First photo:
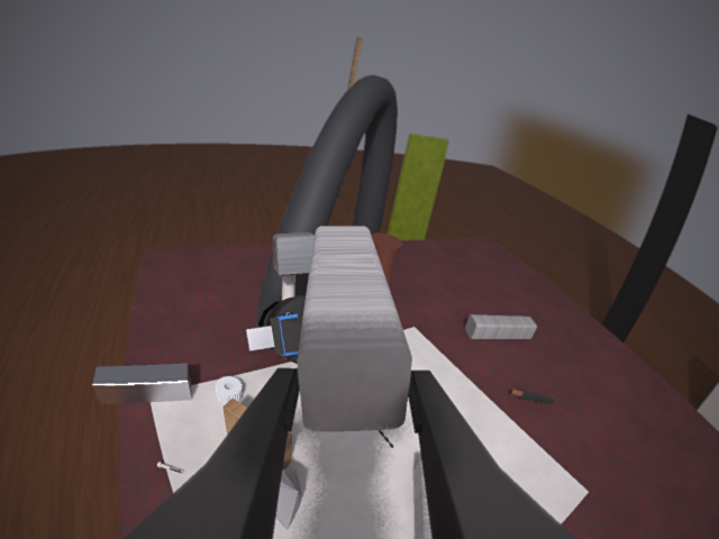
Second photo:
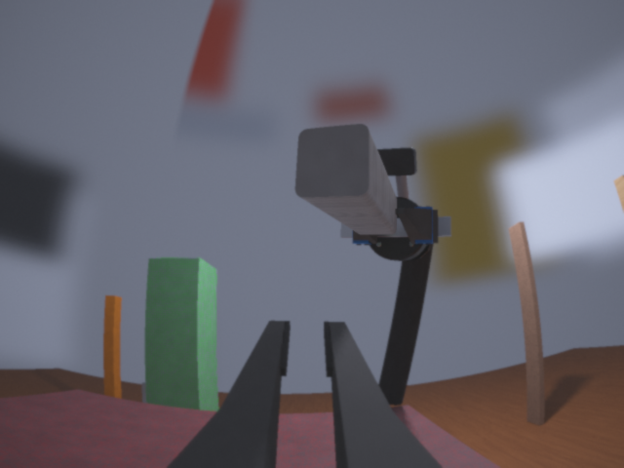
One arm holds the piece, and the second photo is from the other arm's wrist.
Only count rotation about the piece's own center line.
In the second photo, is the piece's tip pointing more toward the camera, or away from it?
toward
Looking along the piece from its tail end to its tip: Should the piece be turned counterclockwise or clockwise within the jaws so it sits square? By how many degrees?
0°
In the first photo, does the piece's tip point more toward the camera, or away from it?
away
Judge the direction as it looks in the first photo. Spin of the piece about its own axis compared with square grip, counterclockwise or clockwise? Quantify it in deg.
0°
